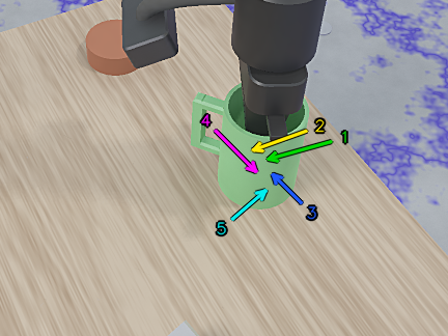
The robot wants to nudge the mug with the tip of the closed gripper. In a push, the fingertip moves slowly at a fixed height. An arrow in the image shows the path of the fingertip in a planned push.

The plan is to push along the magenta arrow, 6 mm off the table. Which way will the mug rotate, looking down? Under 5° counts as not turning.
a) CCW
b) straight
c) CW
c
